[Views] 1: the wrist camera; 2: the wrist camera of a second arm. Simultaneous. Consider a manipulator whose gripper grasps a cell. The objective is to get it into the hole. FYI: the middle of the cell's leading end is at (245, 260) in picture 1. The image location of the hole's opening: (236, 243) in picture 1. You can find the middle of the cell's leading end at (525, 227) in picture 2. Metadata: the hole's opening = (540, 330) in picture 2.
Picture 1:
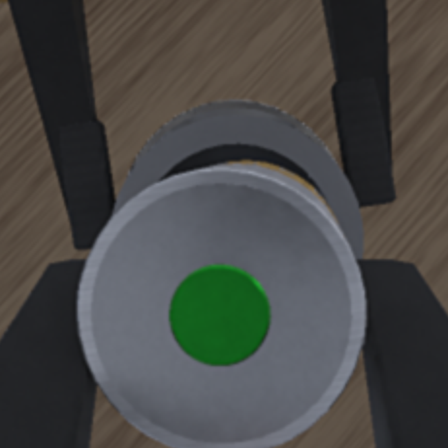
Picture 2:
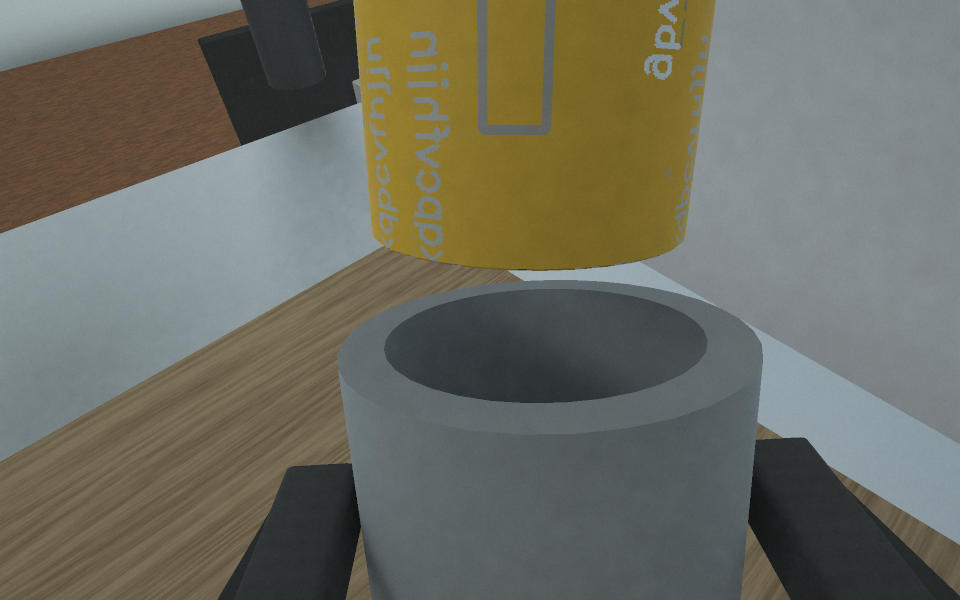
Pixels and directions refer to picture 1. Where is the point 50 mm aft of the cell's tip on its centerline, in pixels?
(226, 301)
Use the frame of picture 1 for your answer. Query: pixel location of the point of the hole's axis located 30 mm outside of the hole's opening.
(238, 273)
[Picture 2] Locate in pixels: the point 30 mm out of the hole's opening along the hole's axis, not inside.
(530, 41)
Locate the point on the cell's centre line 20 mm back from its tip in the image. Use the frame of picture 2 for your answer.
(529, 23)
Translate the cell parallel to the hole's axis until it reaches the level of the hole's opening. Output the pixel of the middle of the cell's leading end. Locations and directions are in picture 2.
(528, 327)
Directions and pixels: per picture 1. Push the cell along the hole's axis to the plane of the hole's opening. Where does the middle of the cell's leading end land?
(244, 249)
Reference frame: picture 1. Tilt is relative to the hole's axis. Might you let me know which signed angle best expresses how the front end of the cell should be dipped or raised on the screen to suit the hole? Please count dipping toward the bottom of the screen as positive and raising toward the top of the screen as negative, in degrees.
-4°
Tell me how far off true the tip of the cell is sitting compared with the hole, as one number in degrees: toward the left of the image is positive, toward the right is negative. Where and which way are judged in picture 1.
-4°
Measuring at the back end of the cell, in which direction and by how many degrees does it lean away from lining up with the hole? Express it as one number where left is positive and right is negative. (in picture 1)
+4°
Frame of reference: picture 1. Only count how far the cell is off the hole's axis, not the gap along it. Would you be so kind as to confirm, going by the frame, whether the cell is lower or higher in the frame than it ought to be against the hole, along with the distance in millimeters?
Lower, 1 mm
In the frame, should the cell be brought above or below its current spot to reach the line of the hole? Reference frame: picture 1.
Above
